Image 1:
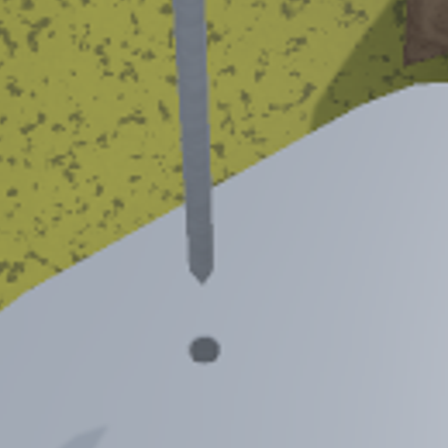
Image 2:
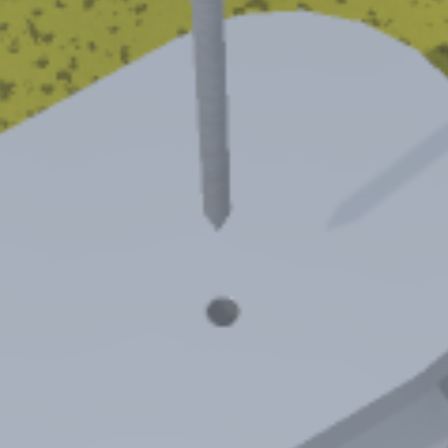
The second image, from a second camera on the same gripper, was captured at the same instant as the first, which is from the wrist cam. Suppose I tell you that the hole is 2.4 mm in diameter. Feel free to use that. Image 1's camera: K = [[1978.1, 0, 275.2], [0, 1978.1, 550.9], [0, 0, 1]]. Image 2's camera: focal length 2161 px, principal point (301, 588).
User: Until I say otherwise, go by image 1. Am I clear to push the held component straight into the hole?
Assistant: Yes. It's lined up and straight, so push it straight in.
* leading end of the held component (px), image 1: (202, 283)
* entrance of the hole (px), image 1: (204, 349)
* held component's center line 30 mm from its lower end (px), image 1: (191, 62)
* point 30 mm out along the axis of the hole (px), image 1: (195, 162)
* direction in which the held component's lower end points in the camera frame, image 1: [-0.01, 0.32, 0.95]
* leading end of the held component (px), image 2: (217, 228)
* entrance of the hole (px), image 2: (223, 310)
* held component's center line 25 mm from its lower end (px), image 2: (208, 24)
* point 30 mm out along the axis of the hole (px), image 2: (213, 95)
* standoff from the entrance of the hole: 12.4 mm
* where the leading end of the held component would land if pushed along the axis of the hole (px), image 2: (221, 308)
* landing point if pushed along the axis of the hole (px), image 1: (205, 351)
